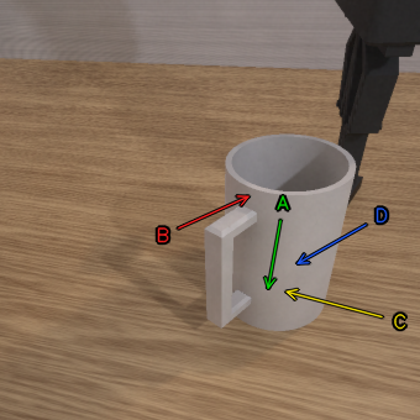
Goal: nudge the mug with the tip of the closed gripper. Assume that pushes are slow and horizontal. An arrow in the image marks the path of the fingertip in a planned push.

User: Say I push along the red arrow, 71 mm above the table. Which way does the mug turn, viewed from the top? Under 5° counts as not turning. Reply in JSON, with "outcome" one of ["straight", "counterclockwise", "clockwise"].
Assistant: {"outcome": "clockwise"}

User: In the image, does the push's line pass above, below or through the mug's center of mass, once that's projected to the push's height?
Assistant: Above it
